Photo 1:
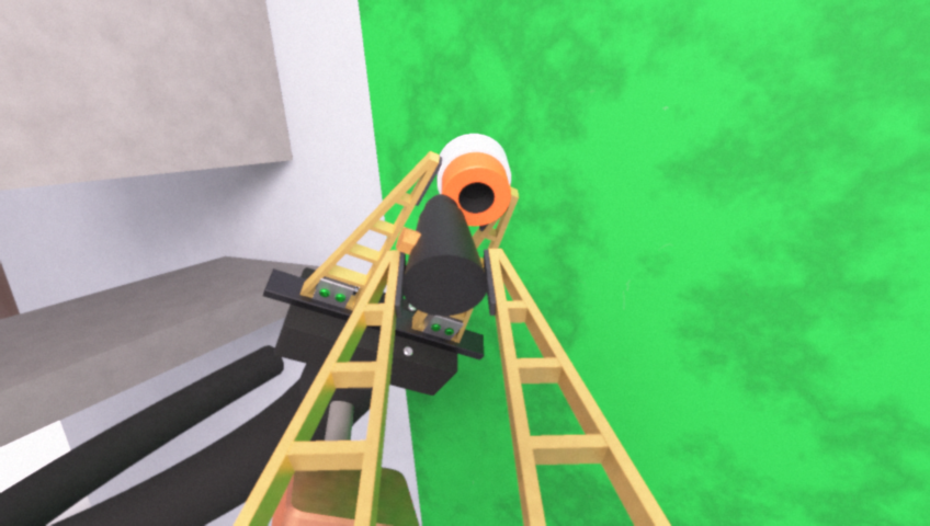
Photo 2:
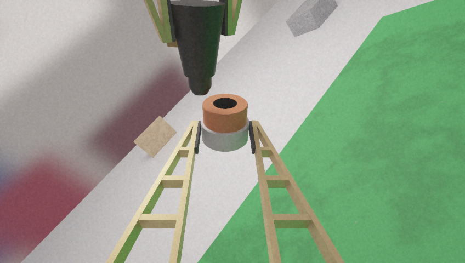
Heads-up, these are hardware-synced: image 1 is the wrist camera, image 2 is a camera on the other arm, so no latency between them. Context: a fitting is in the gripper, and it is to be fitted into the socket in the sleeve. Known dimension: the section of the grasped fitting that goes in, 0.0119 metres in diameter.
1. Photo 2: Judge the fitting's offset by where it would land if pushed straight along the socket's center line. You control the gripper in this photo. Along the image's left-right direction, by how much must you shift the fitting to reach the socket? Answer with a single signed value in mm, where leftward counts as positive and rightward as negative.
-13.3 mm
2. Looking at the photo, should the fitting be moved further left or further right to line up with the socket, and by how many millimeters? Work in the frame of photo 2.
Further right, 13.3 mm
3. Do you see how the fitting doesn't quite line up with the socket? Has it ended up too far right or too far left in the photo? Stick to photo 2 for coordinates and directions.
It's ended up too far left.
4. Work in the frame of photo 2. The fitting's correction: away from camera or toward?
Away from the camera.
